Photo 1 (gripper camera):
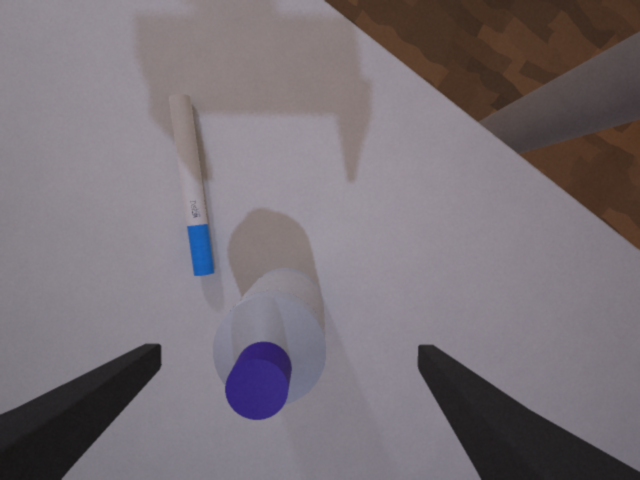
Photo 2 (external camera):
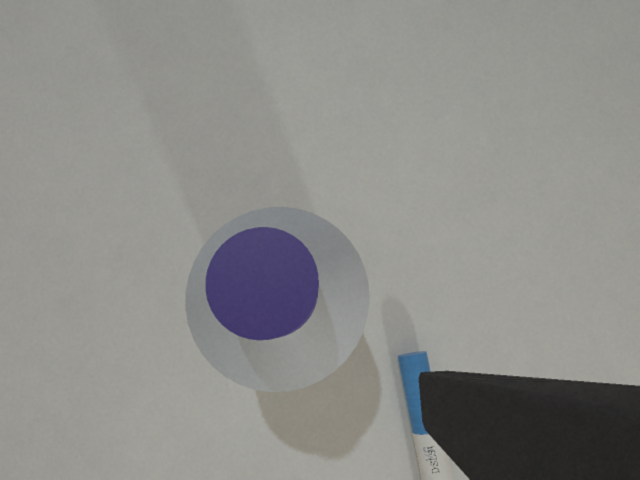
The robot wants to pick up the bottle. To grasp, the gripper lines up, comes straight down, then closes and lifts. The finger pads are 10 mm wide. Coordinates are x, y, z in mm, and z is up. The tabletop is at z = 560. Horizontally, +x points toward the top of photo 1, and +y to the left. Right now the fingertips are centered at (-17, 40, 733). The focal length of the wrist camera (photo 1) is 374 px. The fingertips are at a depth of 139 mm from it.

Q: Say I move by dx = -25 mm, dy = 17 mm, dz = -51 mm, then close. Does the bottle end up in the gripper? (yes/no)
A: yes

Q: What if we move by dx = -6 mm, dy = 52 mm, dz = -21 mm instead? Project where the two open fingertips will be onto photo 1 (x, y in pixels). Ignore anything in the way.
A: (60, 351) and (283, 351)
